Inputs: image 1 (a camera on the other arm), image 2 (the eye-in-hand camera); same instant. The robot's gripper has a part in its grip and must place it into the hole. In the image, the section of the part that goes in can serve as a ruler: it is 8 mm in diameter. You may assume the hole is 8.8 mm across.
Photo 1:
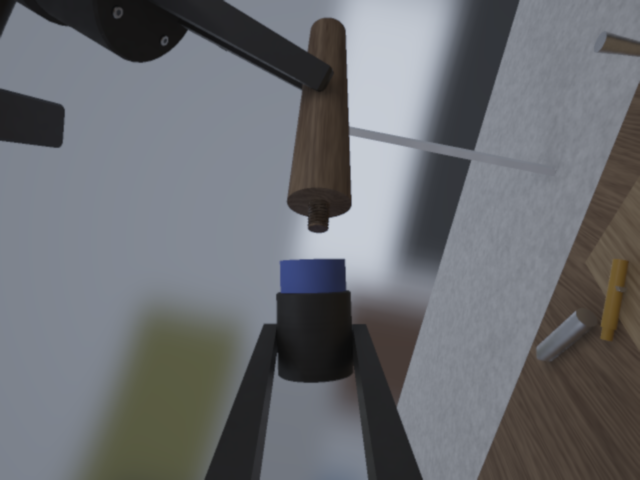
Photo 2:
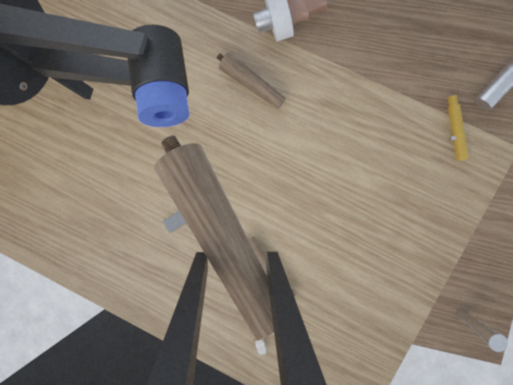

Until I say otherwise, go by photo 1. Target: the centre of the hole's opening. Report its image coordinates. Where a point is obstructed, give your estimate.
(312, 259)

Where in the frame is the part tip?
(317, 229)

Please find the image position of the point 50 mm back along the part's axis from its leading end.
(323, 116)

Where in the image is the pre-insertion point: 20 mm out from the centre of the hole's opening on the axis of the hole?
(311, 204)

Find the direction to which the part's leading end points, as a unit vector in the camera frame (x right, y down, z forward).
[-0.04, 0.92, -0.39]

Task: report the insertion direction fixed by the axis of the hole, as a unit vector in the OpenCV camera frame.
[0.03, 1.00, -0.08]

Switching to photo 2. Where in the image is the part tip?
(168, 139)

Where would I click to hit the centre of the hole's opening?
(164, 116)

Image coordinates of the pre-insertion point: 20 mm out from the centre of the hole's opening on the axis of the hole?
(169, 156)

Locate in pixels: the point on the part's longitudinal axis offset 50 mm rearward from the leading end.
(219, 233)

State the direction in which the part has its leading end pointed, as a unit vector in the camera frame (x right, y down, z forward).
[-0.50, -0.85, 0.17]

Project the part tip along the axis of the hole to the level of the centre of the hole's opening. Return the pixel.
(165, 118)

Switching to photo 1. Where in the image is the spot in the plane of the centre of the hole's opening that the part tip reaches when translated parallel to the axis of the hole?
(318, 259)

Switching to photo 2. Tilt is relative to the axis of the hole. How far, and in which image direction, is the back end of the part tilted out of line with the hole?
19° to the right

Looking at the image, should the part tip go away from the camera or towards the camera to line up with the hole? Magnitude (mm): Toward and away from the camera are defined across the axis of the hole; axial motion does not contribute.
Towards, 2.2 mm

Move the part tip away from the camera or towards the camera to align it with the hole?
Towards

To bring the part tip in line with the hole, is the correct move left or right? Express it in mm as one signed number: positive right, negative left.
-0.4
